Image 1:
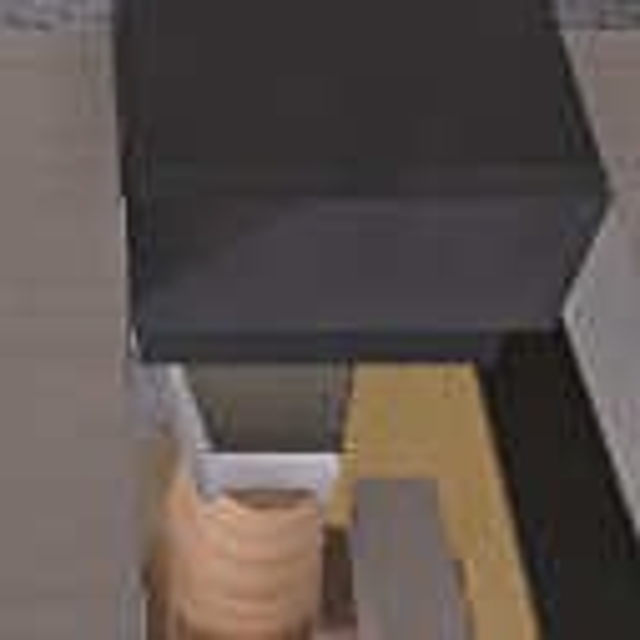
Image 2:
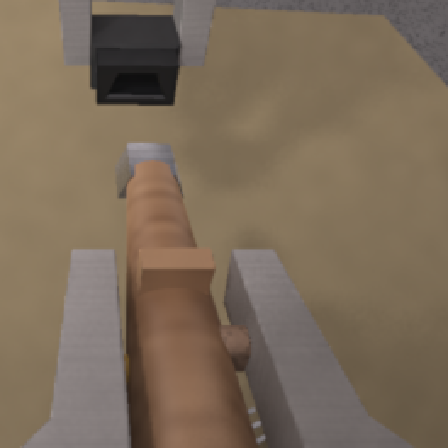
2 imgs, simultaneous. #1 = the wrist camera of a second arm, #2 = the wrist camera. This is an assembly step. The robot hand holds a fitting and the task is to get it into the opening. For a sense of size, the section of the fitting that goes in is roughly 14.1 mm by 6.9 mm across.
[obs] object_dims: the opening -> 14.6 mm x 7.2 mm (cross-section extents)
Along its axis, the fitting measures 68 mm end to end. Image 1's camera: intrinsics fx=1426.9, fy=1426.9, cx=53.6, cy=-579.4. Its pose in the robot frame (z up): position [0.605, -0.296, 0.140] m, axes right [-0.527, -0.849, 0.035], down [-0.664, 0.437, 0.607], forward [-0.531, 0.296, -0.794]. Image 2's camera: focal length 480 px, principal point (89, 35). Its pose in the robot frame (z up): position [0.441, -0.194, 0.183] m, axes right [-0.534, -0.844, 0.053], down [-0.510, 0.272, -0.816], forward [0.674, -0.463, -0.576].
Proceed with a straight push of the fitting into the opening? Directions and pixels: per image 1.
Yes. It's lined up and straight, so guide it straight in.
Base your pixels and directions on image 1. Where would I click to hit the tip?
(269, 401)
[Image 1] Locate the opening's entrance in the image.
(300, 246)
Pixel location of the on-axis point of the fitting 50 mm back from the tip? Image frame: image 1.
(223, 623)
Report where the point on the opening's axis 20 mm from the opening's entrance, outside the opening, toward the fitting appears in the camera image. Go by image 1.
(272, 380)
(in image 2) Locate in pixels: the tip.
(147, 153)
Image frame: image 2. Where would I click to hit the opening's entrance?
(136, 86)
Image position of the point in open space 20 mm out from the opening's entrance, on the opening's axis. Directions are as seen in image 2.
(144, 141)
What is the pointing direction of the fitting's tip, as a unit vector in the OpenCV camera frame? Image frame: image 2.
[-0.01, -0.55, 0.84]
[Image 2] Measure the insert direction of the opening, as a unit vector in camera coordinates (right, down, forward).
[-0.01, -0.55, 0.84]
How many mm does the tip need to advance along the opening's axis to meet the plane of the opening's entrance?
23.7 mm
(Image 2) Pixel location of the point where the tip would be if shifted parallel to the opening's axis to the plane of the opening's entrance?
(137, 86)
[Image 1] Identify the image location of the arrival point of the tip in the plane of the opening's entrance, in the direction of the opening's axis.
(302, 246)
